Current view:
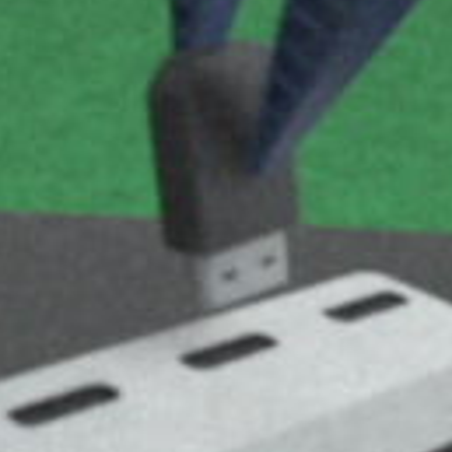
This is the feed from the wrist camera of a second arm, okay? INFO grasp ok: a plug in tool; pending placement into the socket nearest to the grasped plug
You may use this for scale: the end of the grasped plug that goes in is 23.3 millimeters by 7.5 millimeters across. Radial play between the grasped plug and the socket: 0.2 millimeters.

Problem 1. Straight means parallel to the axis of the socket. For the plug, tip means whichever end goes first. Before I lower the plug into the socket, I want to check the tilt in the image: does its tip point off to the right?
Yes

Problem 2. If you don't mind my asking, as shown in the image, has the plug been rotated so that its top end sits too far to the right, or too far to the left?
Its top end sits 10° too far to the left.

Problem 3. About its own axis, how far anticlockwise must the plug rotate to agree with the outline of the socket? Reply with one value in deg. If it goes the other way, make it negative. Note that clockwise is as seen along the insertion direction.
+1

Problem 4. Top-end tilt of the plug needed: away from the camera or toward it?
The top end needs tilting 3° toward the camera.
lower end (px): (238, 291)
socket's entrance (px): (229, 350)
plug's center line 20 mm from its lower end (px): (228, 195)
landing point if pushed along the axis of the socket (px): (233, 349)
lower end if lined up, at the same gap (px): (234, 293)
